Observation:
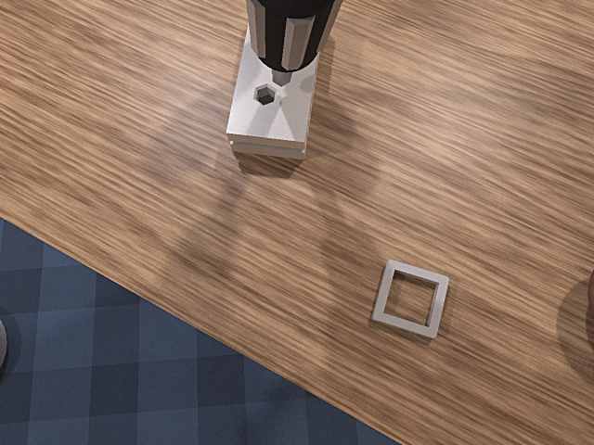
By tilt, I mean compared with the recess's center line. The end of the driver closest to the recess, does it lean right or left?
It leans left.
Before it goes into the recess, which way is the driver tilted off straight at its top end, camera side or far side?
Camera side
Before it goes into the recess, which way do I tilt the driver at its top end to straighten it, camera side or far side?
Far side
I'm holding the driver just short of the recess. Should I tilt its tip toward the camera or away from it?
Toward the camera.
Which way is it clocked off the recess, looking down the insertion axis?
Counterclockwise
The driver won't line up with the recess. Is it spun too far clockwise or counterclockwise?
It's spun 8° too far counterclockwise.
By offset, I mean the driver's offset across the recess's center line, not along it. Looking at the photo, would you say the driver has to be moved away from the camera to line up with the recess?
No
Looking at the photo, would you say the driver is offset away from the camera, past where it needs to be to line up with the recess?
Yes
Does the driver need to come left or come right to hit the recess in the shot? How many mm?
Left, 7 mm
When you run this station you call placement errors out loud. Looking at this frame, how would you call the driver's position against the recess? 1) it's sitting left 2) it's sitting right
2
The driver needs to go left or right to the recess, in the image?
Left
